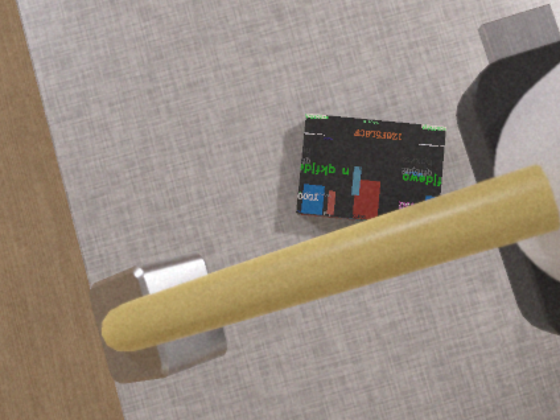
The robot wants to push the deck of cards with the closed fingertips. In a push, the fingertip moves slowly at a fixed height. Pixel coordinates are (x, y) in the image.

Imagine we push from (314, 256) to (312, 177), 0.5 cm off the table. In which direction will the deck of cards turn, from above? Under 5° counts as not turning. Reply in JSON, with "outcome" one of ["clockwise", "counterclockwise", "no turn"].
{"outcome": "clockwise"}
